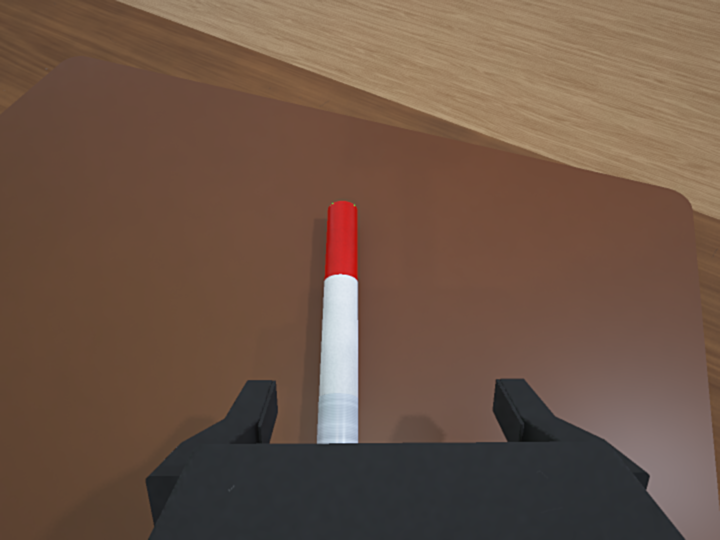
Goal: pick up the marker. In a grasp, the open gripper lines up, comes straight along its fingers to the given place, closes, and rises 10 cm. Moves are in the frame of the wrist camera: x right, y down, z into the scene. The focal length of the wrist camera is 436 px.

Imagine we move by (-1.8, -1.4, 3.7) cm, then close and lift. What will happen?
It's held firmly, and lifts cleanly.

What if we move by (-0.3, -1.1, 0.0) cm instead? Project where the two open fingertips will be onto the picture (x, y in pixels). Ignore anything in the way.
(267, 365) and (484, 364)

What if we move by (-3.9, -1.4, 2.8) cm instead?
(194, 343) and (378, 342)

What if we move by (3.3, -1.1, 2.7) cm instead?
(370, 349) and (554, 348)

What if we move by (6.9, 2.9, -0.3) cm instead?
(477, 483) and (698, 481)

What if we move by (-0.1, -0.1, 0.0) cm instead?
(273, 393) and (489, 392)

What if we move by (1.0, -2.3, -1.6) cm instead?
(299, 336) and (541, 335)

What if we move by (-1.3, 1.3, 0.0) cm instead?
(241, 434) and (457, 432)
